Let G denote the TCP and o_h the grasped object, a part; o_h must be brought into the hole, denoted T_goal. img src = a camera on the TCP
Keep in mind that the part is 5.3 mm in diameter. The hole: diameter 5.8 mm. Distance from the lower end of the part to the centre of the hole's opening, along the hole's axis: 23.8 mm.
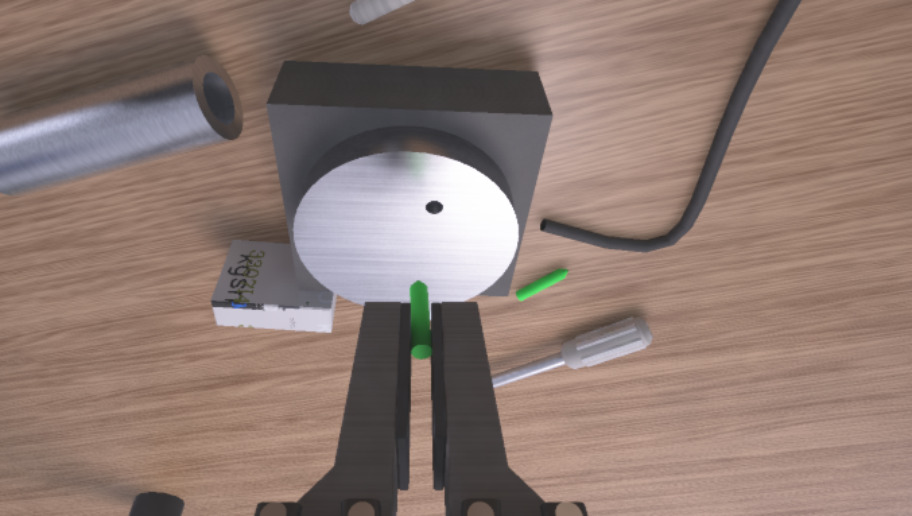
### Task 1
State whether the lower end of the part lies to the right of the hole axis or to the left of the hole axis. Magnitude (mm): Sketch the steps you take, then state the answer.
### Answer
Tip at (418, 282), hole at (434, 207)
Gap along the axis ≈ 23.8 mm
Pushed straight in, it lands at (418, 227)
Its miss has a component of 15.9 px left
Scale that way ≈ 3.08 px/mm
Offset = 15.9 / 3.08 = 5.2 mm
Final answer: 5.2 mm left
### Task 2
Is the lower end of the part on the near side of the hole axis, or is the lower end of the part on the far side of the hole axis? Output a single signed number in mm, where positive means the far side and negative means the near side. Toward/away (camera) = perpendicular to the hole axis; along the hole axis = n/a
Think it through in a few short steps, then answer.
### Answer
Tip at (418, 282), hole at (434, 207)
Gap along the axis ≈ 23.8 mm
Pushed straight in, it lands at (418, 227)
Its miss has a component of 19.4 px to the far side
Scale that way ≈ 2.28 px/mm
Offset = 19.4 / 2.28 = 8.5 mm
Final answer: 8.5
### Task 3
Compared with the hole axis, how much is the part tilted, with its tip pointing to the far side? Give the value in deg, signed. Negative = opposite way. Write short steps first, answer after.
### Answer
If it were straight, the part would be seen about 49° from end-on
It's seen about 39° from end-on
Its tail end leans 49 - 39 = 10° to the near side, so its tip points to the far side
Final answer: 10
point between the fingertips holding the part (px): (421, 329)
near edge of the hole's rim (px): (434, 200)
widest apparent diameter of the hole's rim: 18 px
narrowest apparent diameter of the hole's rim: 14 px
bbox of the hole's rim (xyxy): [425, 200, 443, 214]
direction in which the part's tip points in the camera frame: [-0.04, -0.54, 0.84]
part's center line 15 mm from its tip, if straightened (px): (418, 323)
